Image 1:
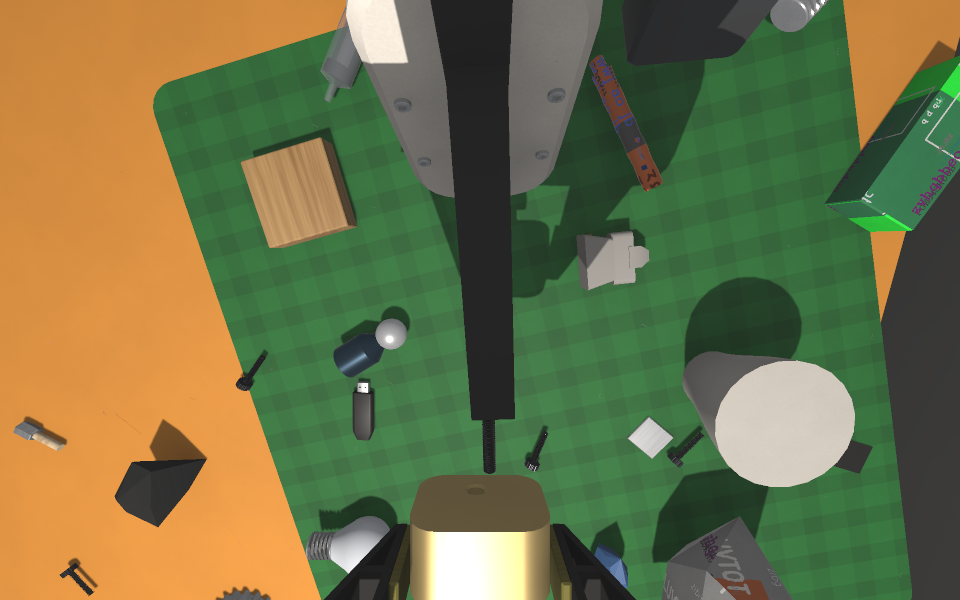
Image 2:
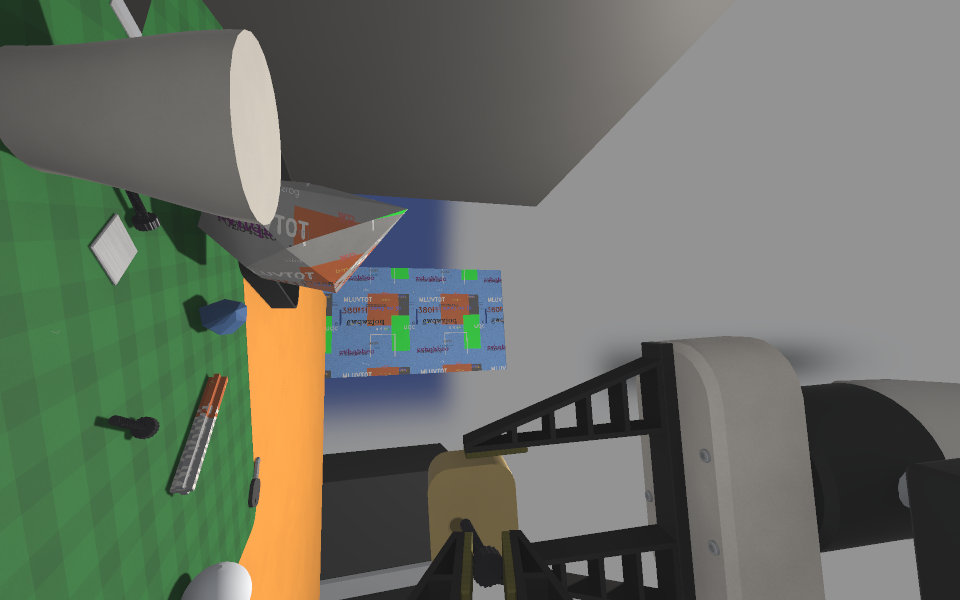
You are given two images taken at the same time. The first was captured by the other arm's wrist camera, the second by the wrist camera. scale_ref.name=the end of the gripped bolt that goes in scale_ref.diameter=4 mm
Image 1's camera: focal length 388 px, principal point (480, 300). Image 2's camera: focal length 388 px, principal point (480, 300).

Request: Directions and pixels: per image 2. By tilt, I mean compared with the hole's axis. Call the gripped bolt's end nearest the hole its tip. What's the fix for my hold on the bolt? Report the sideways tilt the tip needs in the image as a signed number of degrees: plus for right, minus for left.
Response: 10.1°
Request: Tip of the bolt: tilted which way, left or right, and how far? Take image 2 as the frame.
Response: 10.1° to the left
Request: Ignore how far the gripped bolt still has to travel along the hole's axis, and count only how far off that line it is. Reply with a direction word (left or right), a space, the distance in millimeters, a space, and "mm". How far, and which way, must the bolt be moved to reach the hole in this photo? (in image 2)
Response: left 2.8 mm
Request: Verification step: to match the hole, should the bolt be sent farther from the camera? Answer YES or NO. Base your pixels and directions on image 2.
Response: YES
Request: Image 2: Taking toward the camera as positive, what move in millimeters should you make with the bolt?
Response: -4.0 mm
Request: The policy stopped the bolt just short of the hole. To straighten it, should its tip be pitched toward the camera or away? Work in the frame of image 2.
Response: Its tip should be pitched away from the camera.
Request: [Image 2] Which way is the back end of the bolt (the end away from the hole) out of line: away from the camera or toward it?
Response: Away from the camera
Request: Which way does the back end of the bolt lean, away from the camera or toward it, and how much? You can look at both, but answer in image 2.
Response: Away from the camera, 2.4 degrees.
